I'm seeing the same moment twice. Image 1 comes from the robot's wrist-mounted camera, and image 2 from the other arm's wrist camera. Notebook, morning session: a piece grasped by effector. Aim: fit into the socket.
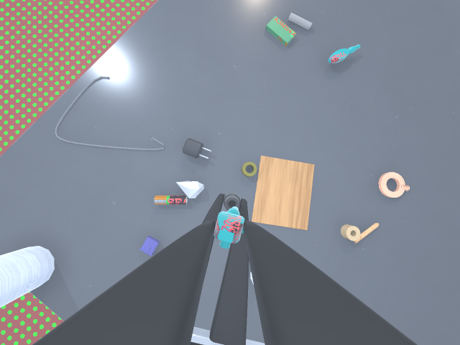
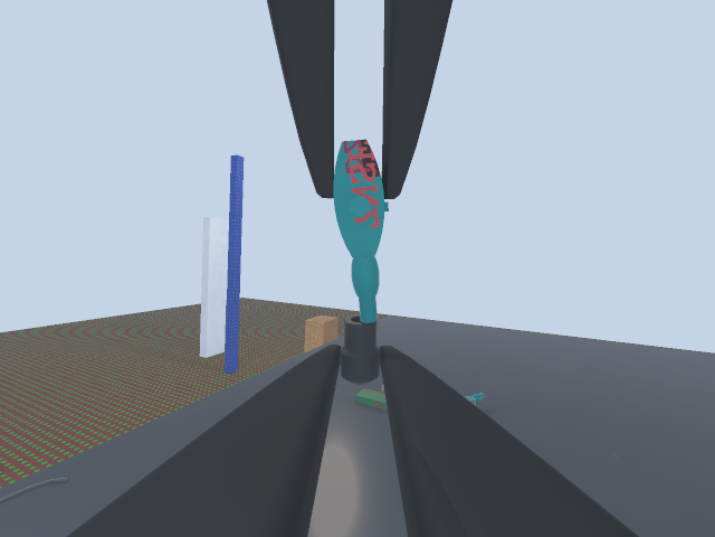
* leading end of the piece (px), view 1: (234, 210)
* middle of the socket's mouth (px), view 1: (232, 204)
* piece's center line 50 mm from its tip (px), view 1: (228, 227)
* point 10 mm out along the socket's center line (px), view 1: (232, 207)
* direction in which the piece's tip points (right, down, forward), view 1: [0.09, -0.01, 1.00]
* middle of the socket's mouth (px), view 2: (360, 319)
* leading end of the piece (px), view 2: (369, 320)
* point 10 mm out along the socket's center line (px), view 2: (360, 294)
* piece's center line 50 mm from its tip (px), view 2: (358, 186)
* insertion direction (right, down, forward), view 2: [-0.01, 0.99, 0.15]
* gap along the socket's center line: 1.0 mm
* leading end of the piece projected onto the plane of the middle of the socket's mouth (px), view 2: (369, 322)
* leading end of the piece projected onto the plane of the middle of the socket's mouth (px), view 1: (234, 209)

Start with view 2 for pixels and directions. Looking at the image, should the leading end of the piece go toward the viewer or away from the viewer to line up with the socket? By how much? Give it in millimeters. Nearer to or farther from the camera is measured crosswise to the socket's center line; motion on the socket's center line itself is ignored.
away, 3.6 mm

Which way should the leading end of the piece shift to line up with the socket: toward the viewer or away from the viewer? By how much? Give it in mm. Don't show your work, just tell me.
away, 3.6 mm

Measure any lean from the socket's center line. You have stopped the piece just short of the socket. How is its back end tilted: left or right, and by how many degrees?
Left, 5°

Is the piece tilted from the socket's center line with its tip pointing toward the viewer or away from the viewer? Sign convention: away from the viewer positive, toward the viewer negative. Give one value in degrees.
1
